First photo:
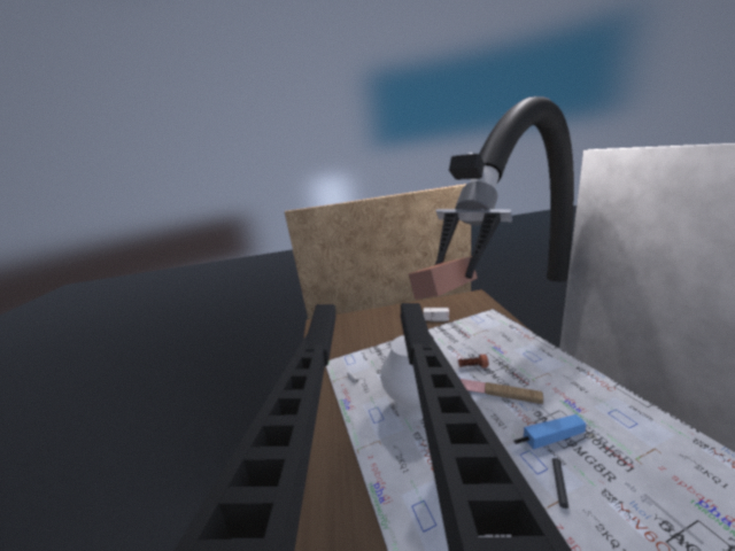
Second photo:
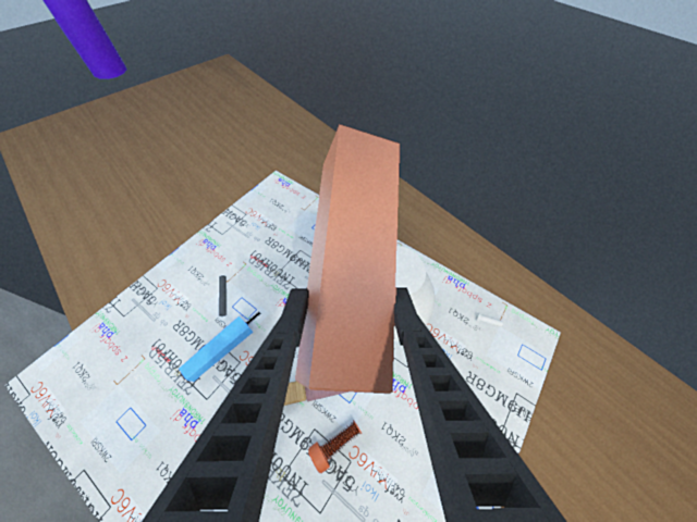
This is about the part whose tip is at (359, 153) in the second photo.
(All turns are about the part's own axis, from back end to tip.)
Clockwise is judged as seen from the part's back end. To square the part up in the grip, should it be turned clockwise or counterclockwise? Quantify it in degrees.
Counterclockwise, 19 degrees
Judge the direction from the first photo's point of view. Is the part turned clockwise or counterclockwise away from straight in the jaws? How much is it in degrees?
Counterclockwise, 19 degrees
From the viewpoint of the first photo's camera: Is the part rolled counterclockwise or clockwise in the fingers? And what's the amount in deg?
Counterclockwise, 19 degrees
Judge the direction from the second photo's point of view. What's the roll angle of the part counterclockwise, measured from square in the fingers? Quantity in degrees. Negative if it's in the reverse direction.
-19
